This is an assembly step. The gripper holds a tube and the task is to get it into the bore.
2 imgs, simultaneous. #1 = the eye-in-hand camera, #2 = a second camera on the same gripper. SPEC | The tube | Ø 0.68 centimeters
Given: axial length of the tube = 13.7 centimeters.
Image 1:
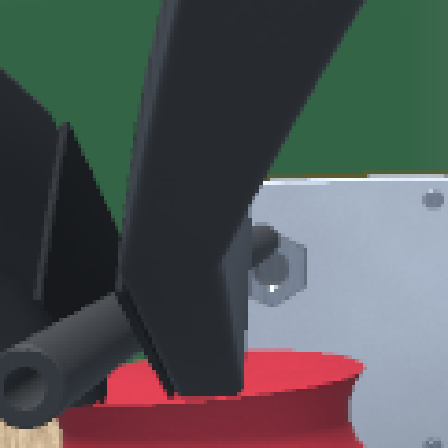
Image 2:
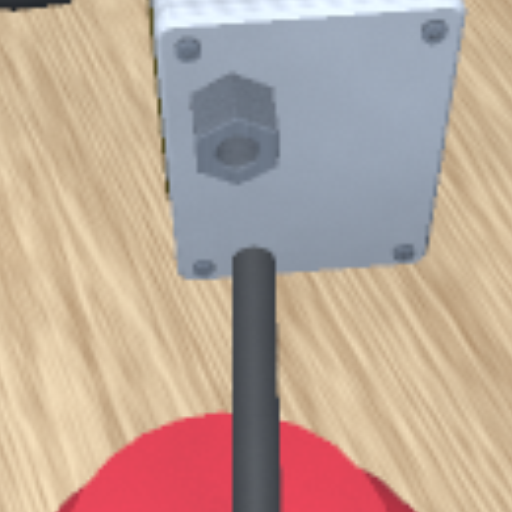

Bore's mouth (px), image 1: (271, 270)
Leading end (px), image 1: (261, 241)
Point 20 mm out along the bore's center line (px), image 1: (265, 277)
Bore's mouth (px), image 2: (237, 153)
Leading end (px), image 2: (253, 260)
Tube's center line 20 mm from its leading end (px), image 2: (255, 367)
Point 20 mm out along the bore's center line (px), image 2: (247, 240)
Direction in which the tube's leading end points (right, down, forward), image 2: [-0.01, -0.85, 0.53]
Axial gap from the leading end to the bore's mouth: 30.9 mm
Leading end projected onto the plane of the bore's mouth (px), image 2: (237, 120)
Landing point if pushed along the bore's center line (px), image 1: (270, 235)
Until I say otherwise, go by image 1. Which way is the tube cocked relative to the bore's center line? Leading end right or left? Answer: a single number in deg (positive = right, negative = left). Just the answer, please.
4
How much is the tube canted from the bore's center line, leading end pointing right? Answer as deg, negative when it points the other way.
4
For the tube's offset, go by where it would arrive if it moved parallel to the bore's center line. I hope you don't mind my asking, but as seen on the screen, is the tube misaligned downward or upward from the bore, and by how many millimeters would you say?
Upward, 7.9 mm
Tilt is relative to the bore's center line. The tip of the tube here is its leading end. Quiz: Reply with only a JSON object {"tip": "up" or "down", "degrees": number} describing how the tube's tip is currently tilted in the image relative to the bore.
{"tip": "up", "degrees": 2}
